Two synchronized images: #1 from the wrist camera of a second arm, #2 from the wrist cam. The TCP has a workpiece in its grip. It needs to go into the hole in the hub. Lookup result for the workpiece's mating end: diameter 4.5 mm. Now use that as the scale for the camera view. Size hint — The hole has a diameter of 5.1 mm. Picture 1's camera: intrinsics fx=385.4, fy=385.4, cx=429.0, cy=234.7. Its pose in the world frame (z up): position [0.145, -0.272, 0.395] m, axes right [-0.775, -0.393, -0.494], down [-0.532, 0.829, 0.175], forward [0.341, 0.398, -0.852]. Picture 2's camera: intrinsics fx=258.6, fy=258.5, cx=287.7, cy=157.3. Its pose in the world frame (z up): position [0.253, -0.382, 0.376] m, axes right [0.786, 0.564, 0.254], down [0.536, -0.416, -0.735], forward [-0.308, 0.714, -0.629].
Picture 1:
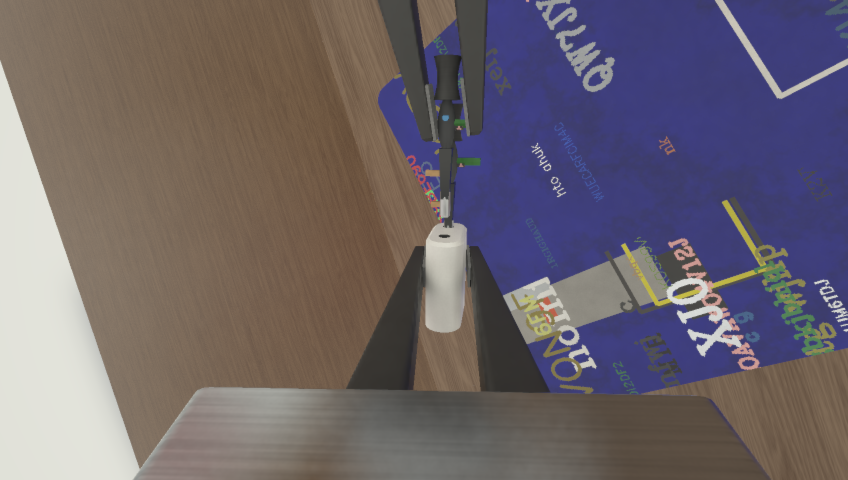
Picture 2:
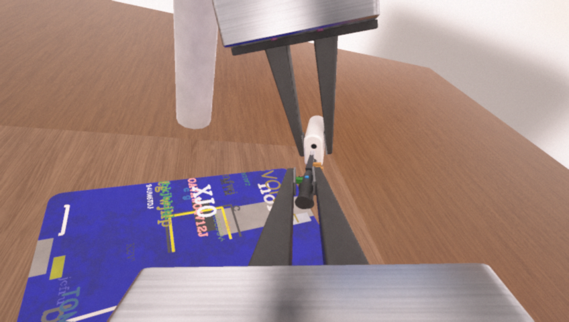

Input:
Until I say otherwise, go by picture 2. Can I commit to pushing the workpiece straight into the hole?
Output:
Yes. It's lined up and straight, so guide it straight in.
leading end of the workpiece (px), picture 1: [444, 216]
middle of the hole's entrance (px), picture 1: [444, 236]
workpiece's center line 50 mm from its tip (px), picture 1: [447, 91]
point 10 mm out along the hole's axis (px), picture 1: [444, 213]
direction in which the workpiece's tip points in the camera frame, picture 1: [-0.01, 0.96, 0.30]
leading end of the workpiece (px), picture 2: [312, 151]
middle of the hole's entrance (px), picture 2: [313, 146]
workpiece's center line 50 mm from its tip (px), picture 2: [305, 190]
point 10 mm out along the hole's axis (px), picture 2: [312, 152]
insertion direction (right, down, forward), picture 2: [0.18, -0.53, 0.83]
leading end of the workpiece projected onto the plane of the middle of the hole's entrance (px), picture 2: [313, 146]
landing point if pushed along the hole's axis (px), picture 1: [444, 235]
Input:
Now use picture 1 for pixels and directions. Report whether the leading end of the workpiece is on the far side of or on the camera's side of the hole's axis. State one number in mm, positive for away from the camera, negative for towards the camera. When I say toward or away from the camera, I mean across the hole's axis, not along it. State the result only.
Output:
0.3
